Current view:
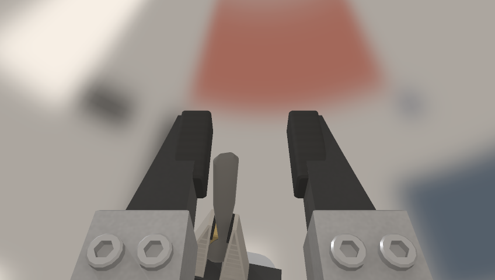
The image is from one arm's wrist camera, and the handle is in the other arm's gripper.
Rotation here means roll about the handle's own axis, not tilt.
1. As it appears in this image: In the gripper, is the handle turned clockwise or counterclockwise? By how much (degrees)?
22° counterclockwise

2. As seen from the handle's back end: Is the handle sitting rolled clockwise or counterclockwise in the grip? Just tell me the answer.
Clockwise

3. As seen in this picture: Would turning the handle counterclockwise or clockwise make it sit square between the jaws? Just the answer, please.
Clockwise
